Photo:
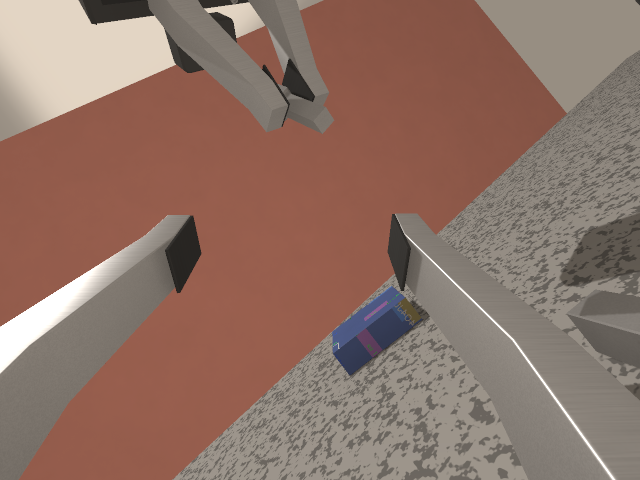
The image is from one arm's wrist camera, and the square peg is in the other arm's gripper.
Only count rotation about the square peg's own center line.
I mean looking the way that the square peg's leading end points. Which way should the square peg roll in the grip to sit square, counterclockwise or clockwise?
Counterclockwise
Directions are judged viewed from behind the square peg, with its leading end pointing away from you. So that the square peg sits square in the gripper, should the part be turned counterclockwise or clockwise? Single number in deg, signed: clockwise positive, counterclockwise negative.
-31
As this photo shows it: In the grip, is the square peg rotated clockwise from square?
No
